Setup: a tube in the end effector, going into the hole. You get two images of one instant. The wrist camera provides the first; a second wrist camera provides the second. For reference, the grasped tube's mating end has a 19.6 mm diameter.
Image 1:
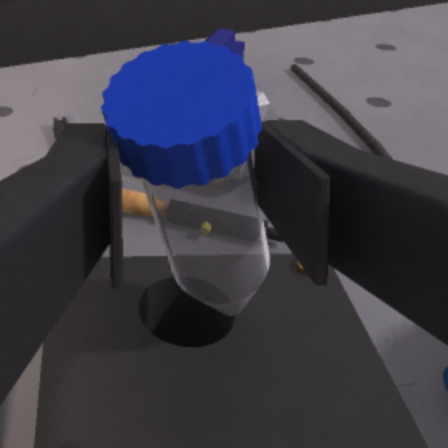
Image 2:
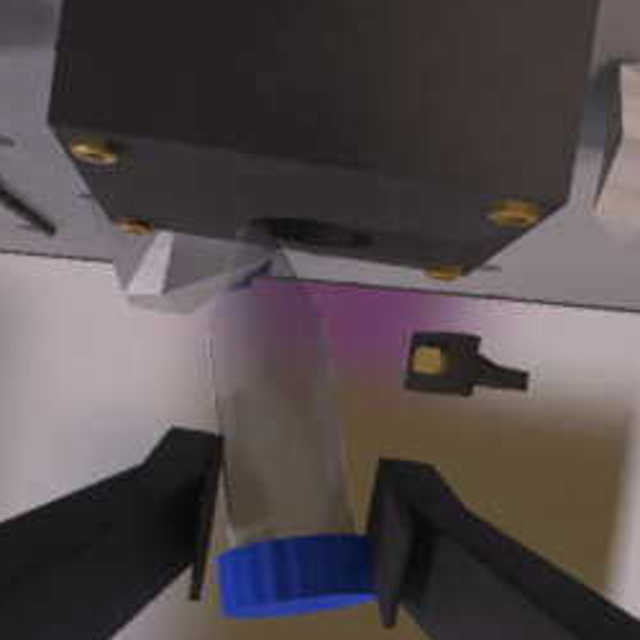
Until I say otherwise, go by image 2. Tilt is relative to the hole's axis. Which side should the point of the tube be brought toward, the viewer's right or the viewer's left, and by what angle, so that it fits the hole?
The viewer's right, 14.5°

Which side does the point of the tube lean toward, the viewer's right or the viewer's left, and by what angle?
The viewer's left, 14.5°

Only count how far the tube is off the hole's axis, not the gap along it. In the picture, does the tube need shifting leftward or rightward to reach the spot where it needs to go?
It needs shifting rightward.

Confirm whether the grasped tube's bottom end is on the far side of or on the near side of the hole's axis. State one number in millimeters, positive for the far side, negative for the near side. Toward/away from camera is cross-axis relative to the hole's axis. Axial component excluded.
-0.2

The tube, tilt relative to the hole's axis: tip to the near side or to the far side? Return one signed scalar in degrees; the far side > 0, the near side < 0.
+16.0

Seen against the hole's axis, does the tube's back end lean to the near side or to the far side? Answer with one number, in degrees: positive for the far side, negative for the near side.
-16.0
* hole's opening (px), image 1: (185, 309)
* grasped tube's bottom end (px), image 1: (231, 305)
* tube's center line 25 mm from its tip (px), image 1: (213, 236)
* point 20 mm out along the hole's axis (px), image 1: (189, 233)
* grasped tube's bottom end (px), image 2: (253, 230)
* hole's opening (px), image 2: (311, 233)
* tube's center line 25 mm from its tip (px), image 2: (271, 370)
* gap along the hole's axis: 1.0 mm
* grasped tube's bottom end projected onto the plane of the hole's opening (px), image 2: (254, 224)
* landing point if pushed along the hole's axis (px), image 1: (231, 309)

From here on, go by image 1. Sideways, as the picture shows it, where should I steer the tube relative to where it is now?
Further left

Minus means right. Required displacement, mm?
9.6 mm

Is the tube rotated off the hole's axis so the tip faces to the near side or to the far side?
far side

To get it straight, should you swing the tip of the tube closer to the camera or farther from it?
closer
